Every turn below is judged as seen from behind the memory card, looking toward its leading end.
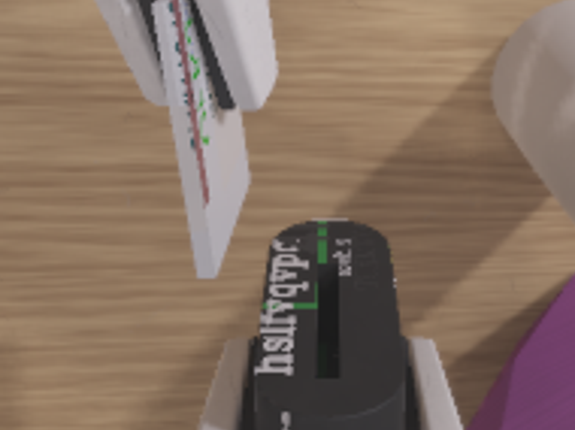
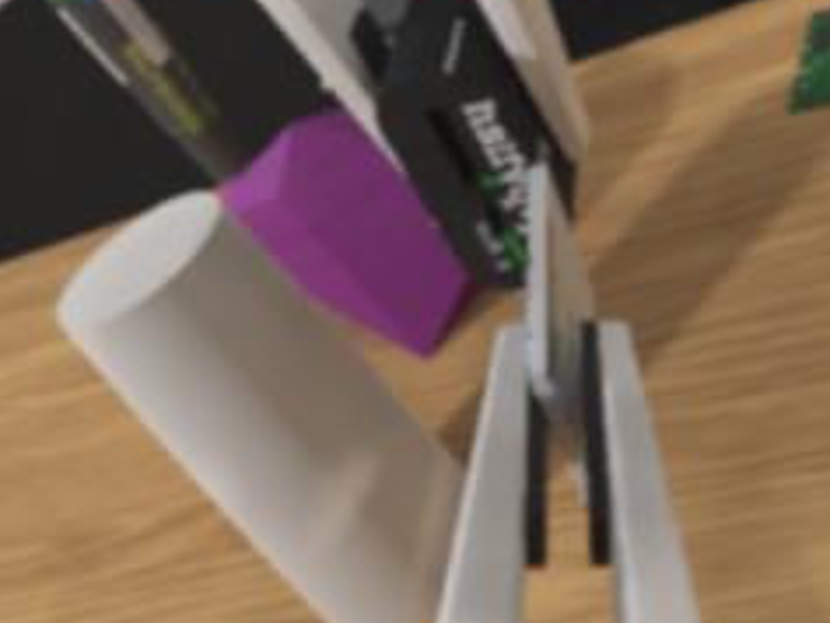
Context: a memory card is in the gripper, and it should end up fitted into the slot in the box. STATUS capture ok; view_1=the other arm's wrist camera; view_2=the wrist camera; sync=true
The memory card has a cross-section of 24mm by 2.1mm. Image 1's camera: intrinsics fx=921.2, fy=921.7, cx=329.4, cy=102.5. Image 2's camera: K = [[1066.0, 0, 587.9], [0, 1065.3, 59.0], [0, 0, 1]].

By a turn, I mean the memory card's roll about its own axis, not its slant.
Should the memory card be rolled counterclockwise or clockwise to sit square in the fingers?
Clockwise
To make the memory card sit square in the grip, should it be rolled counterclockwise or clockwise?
Clockwise
